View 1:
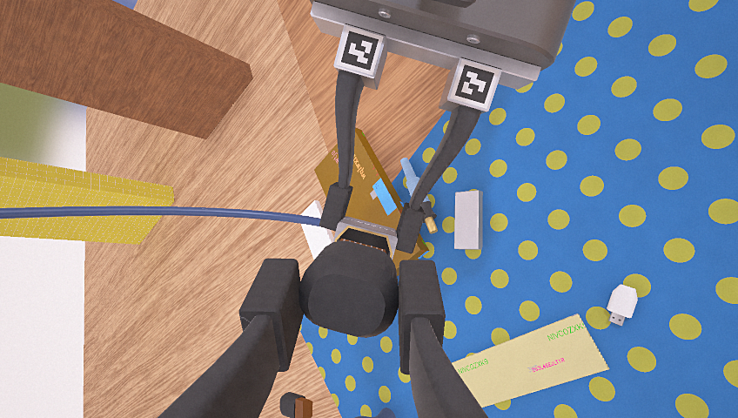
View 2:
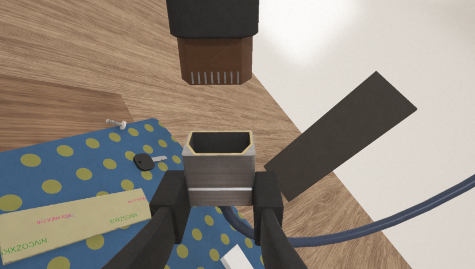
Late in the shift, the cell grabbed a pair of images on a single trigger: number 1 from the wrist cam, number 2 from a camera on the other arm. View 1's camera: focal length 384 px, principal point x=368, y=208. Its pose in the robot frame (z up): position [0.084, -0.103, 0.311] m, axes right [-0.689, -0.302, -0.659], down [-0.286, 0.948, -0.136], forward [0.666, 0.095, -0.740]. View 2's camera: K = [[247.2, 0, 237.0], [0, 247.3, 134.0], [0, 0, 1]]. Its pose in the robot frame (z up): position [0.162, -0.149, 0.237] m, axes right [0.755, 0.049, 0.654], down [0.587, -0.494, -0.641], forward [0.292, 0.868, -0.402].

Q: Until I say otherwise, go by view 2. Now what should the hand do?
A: It's lined up and straight, so slide it straight in.
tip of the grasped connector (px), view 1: x=358, y=263
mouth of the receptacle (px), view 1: x=362, y=250
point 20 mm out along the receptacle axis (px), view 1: x=359, y=260
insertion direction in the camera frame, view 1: [0.04, -0.09, 1.00]
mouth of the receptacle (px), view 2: x=219, y=142
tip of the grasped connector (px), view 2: x=217, y=77
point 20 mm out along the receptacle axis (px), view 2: x=217, y=90
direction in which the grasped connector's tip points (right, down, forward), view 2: [0.01, 0.87, 0.50]
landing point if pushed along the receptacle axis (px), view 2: x=220, y=141
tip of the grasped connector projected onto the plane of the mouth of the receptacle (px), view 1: x=362, y=250
